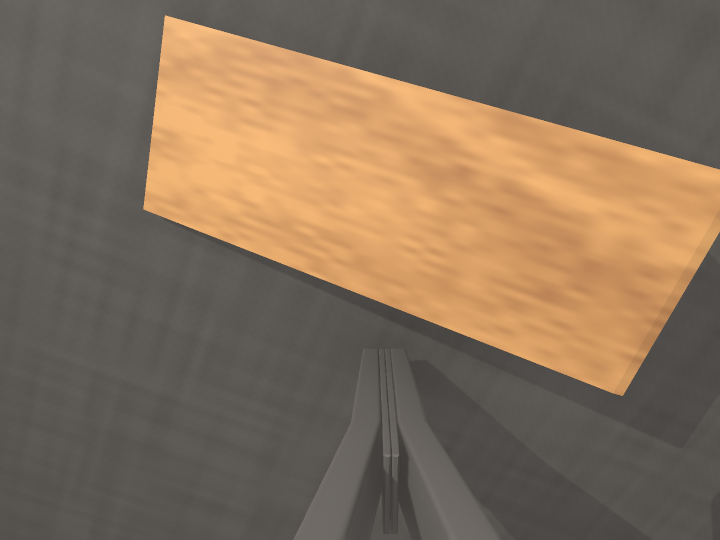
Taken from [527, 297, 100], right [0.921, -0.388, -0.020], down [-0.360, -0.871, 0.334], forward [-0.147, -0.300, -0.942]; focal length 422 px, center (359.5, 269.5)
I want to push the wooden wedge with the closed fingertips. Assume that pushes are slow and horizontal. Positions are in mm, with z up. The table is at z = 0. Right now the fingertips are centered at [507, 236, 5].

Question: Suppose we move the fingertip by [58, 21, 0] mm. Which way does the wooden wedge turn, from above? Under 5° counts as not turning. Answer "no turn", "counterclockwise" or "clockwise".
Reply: counterclockwise

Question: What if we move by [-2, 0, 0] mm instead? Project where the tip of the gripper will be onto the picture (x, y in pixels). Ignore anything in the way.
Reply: [378, 381]

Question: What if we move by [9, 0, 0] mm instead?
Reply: [414, 369]
